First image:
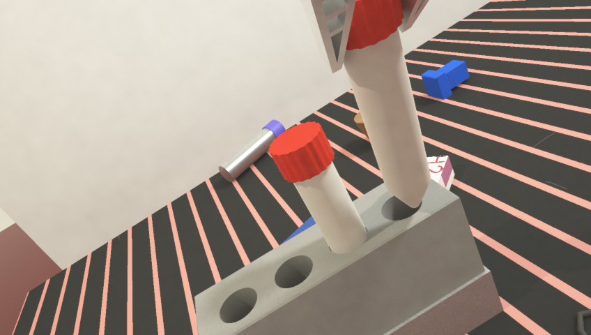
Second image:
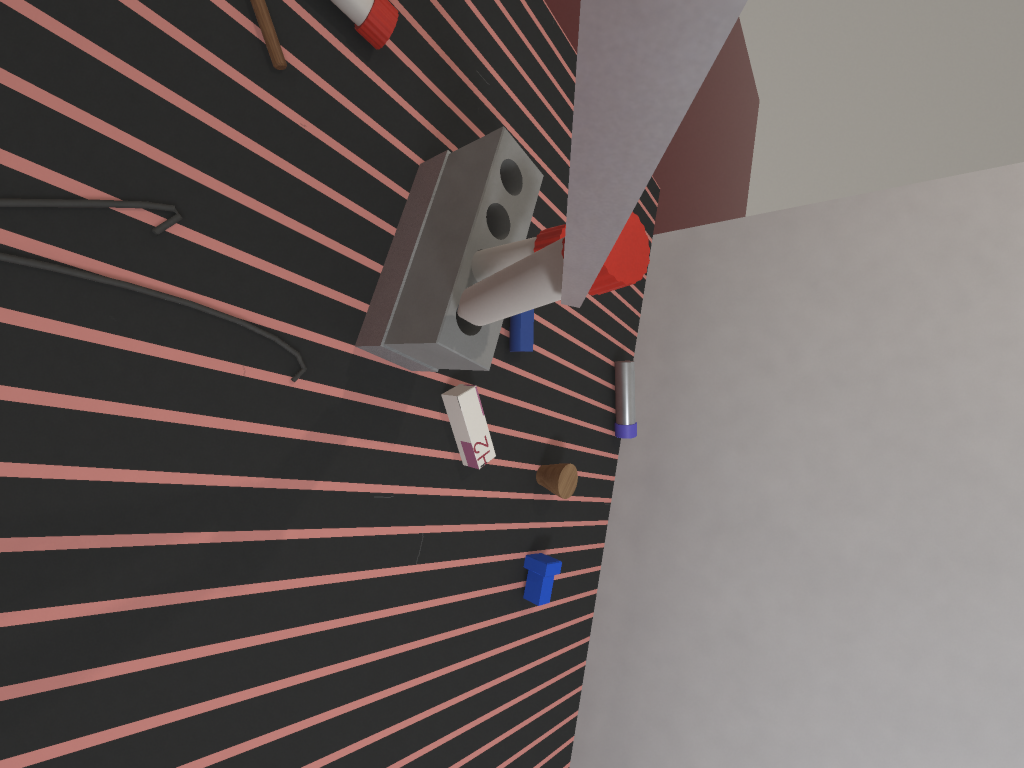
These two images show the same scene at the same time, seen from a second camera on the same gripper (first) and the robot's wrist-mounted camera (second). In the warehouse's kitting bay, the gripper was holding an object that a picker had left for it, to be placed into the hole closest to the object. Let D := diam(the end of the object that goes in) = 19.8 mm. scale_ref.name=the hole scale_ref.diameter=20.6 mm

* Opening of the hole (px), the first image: (401, 205)
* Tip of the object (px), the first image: (414, 203)
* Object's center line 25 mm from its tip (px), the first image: (404, 168)
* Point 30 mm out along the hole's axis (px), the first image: (380, 157)
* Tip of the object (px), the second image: (461, 312)
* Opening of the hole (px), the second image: (470, 317)
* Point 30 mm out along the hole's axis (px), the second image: (510, 313)
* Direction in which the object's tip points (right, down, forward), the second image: [-0.56, 0.05, 0.83]
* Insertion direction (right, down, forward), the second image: [-0.75, -0.05, 0.66]
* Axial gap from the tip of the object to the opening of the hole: 6 mm
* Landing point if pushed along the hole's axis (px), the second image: (454, 313)
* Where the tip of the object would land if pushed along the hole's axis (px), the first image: (418, 212)
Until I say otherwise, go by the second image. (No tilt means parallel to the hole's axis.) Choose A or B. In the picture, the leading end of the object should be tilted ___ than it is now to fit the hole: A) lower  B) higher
B
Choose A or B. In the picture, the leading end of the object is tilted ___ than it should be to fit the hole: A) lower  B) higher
A
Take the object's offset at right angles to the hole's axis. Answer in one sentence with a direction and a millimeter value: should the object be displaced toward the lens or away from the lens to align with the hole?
It should be displaced 11 mm away from the lens.
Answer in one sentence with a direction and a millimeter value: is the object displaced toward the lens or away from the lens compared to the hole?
It is displaced 11 mm toward the lens.
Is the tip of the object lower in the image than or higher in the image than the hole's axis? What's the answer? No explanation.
Higher
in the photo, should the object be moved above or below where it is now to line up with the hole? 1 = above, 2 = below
2
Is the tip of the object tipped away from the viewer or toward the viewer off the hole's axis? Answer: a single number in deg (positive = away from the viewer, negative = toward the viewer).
+13.2
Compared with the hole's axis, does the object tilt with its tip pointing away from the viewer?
Yes
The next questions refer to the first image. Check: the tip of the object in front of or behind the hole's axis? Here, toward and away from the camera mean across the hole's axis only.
In front
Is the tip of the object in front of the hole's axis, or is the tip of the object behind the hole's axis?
In front
